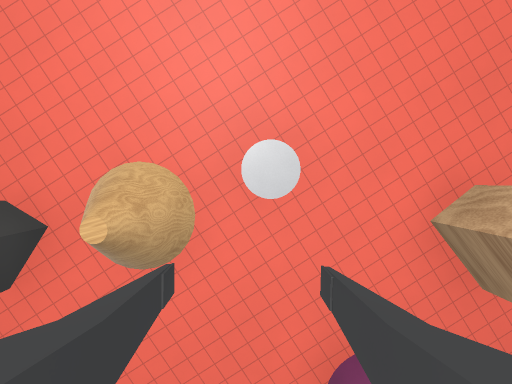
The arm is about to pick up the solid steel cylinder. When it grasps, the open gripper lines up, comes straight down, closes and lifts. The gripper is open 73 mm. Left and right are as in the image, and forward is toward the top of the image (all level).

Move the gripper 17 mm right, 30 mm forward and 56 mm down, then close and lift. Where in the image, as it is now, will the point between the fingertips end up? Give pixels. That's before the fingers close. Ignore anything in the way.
(272, 207)

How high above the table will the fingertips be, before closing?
16 mm

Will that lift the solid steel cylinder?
No
